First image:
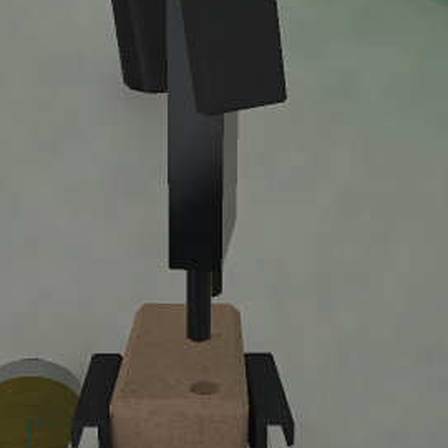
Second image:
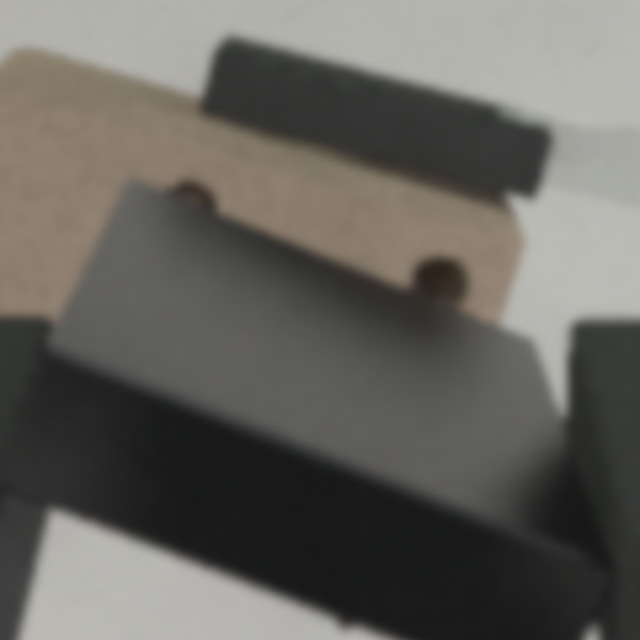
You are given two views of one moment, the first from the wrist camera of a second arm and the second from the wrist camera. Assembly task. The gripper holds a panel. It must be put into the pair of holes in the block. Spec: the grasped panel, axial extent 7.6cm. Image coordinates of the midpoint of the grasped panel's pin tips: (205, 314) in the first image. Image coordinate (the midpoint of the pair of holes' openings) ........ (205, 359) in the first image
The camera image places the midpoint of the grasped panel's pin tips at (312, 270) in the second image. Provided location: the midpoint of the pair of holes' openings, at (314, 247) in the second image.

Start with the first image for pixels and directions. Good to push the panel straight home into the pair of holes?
No. Twist the panel 5° counterclockwise, as seen from its rear end. Then push it straight in.
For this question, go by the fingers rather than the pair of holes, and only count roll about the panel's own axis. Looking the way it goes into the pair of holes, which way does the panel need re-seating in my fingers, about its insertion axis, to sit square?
Counterclockwise
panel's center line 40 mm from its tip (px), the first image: (207, 121)
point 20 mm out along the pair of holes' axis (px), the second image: (313, 293)
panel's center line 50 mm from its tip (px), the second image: (308, 414)
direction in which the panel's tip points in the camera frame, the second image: [-0.03, -0.12, 0.99]
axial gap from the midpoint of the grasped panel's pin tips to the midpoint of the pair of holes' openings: 10.1 mm
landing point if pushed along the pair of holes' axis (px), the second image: (312, 248)
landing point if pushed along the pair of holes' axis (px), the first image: (205, 359)
